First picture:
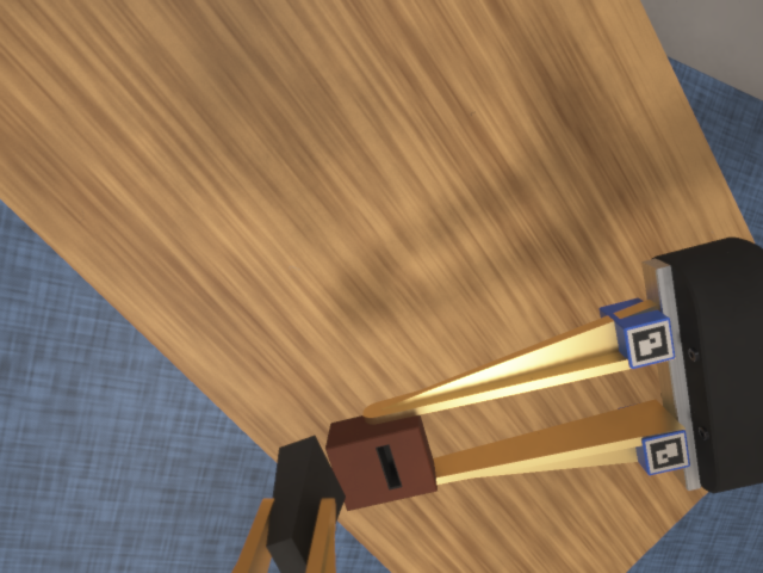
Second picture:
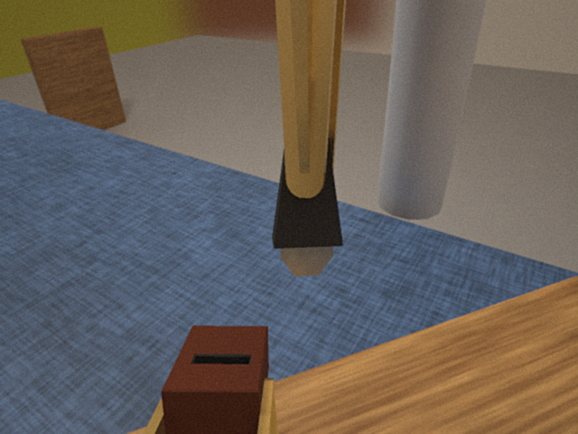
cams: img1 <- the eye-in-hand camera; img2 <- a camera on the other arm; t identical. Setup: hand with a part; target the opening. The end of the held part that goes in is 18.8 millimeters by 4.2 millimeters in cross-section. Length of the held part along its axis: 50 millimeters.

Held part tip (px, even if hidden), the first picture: (318, 449)
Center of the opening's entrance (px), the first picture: (389, 467)
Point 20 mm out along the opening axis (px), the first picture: (388, 501)
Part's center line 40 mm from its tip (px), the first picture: (297, 535)
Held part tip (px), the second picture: (306, 274)
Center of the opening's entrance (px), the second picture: (221, 359)
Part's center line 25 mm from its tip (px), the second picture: (306, 208)
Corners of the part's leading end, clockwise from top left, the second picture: (294, 274), (317, 273), (318, 275), (294, 276)
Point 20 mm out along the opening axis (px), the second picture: (218, 306)
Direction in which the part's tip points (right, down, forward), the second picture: [0.01, 0.96, 0.26]
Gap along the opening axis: 24.2 mm
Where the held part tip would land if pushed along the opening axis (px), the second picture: (306, 333)
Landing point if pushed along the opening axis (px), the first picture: (327, 412)
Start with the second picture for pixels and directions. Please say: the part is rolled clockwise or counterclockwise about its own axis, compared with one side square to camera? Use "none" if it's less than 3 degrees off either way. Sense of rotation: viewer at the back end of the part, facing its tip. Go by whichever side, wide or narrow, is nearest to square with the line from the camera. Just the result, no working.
Counterclockwise
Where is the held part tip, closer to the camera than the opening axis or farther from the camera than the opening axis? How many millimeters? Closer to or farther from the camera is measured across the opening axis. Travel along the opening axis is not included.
Farther, 13.7 mm
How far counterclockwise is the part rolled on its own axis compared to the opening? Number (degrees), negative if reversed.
7
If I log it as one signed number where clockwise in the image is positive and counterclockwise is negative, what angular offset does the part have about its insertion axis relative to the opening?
-7°
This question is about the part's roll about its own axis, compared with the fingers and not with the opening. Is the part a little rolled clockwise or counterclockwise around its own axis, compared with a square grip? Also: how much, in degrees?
Counterclockwise, 21 degrees
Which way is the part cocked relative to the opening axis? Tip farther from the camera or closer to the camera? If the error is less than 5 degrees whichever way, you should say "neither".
neither
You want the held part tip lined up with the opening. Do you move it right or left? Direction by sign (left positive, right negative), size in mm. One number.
30.9
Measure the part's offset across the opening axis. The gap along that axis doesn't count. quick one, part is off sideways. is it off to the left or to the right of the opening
to the right
